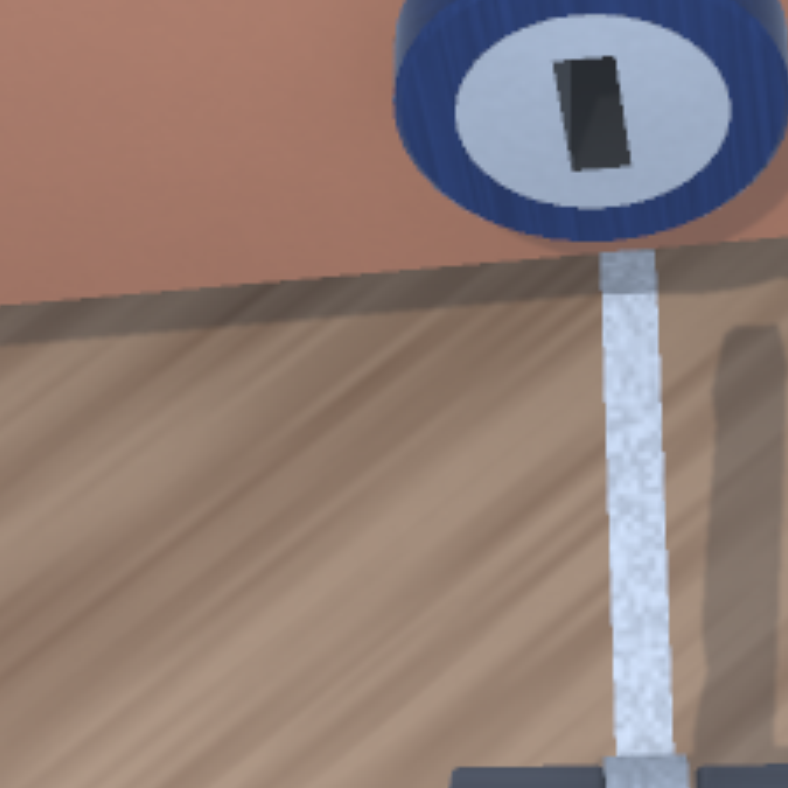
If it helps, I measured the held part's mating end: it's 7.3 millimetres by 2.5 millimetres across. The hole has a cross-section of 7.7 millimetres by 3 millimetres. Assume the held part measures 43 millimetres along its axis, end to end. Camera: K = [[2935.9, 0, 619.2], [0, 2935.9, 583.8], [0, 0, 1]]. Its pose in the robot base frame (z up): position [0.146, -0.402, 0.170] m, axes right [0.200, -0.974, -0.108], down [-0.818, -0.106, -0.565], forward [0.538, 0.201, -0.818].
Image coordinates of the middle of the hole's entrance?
(592, 114)
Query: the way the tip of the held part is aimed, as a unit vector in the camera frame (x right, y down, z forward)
[-0.03, -0.97, 0.23]
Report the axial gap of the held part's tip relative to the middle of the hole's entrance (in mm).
7.4
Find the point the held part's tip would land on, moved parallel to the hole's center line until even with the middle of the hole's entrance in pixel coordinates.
(624, 143)
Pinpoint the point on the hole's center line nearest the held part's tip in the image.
(595, 230)
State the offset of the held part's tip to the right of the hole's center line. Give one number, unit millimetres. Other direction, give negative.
+1.5
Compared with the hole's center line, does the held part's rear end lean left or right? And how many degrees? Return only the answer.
0.4 degrees right
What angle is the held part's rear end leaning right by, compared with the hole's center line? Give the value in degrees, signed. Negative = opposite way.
+0.4
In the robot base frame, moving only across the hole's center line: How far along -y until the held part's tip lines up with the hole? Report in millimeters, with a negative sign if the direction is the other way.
-1.2
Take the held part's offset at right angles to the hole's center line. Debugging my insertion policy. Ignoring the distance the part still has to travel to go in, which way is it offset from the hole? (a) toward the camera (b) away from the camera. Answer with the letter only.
b
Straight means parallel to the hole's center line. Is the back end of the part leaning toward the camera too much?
No
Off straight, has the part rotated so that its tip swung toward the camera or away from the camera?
Toward the camera
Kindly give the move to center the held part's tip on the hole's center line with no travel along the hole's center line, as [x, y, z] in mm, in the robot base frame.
[-0.3, 1.2, 2.2]
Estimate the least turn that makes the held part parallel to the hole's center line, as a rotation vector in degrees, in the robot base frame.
[-5, 21, 2]
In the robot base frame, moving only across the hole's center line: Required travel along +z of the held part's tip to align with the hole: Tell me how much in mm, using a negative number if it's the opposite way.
+2.2
